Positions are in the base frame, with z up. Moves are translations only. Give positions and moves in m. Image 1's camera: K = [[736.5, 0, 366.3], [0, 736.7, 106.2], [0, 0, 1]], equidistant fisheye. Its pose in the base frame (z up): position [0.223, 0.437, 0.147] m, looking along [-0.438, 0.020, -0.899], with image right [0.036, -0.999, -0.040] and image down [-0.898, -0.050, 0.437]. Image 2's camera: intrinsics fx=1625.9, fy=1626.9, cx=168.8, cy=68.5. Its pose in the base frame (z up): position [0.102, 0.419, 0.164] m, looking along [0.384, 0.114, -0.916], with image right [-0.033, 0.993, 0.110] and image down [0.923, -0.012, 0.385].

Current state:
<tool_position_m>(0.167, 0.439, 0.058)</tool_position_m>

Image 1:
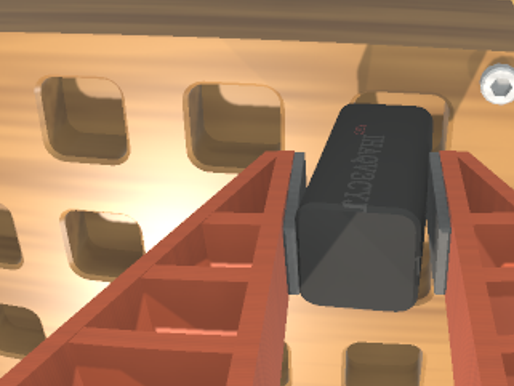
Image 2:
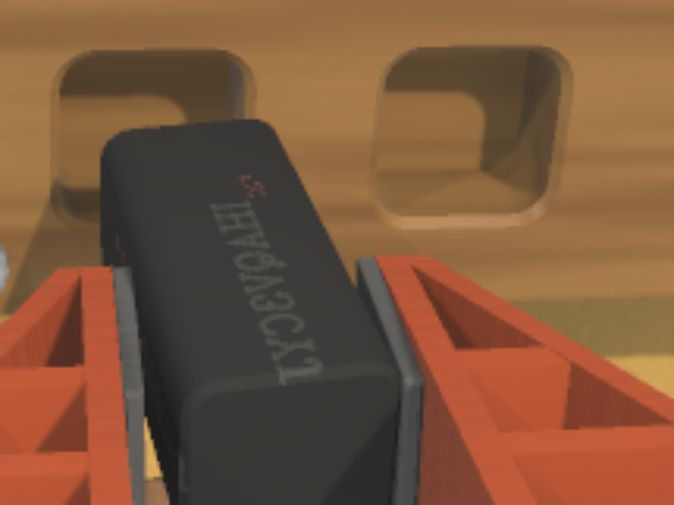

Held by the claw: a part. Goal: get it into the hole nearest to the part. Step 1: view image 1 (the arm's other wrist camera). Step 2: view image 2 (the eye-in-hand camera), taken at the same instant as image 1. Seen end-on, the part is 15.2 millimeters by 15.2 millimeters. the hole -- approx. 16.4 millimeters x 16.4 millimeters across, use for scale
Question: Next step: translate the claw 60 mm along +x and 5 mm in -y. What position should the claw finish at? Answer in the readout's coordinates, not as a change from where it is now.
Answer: (0.227, 0.434, 0.058)
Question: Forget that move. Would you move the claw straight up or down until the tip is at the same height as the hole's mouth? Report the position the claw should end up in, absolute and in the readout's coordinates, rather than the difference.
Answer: (0.167, 0.439, 0.051)
